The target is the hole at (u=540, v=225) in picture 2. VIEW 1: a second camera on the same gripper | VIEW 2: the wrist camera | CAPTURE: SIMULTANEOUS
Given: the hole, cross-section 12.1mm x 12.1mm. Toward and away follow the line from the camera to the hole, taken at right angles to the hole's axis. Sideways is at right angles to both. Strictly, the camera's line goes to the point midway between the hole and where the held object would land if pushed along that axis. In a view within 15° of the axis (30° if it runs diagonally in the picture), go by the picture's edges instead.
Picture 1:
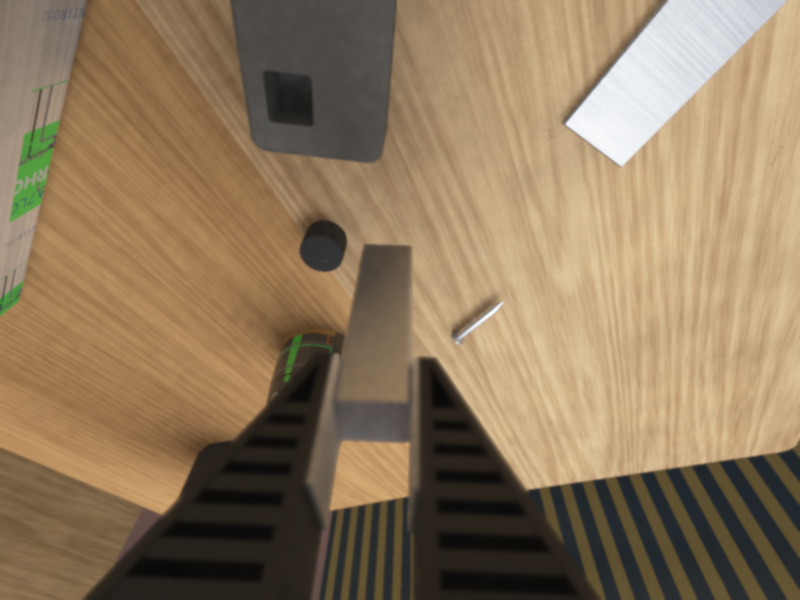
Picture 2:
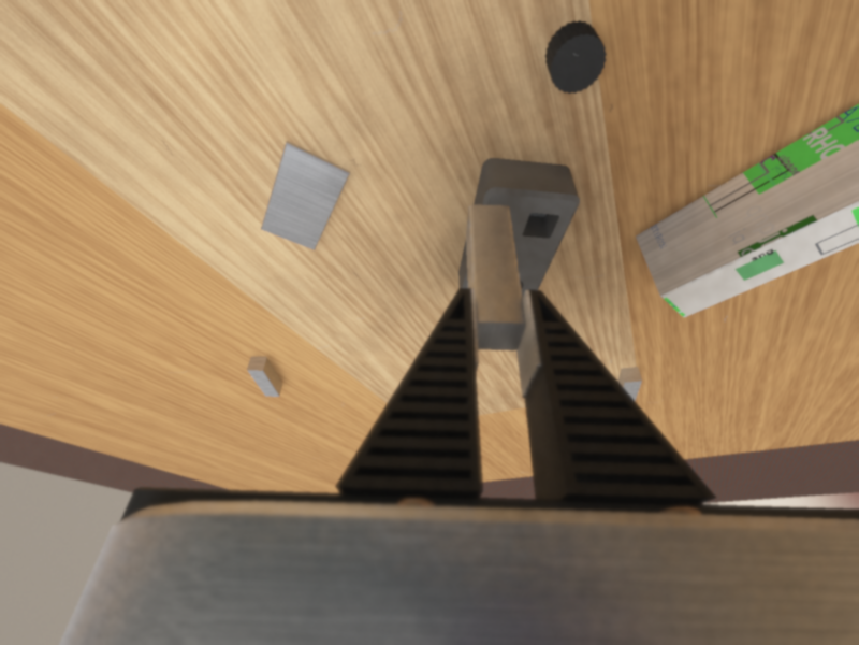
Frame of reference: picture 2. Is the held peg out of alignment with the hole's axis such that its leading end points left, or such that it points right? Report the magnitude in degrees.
0°
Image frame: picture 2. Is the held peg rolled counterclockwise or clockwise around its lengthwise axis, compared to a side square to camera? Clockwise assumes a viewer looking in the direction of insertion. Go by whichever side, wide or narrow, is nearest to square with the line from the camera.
clockwise
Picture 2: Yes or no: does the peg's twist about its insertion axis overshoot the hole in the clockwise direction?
No
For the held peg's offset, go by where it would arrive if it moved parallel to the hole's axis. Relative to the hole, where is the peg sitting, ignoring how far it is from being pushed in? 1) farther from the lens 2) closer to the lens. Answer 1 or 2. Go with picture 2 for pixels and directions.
2
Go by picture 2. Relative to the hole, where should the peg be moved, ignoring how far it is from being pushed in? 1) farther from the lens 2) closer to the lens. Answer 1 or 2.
1
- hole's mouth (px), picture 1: (289, 99)
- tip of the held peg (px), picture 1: (387, 265)
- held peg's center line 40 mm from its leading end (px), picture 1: (373, 413)
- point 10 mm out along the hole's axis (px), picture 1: (278, 110)
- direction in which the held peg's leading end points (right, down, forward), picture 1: [0.03, -0.65, 0.76]
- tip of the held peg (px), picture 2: (486, 221)
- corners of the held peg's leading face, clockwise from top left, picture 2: (469, 204), (509, 205), (503, 237), (465, 236)
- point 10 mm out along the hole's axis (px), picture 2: (544, 242)
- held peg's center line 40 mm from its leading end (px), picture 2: (496, 331)
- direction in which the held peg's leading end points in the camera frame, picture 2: [0.03, -0.81, 0.59]
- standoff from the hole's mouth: 32.3 mm
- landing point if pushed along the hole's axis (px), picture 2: (481, 160)
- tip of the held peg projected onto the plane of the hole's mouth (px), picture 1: (393, 203)
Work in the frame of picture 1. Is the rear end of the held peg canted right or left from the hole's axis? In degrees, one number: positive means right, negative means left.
0
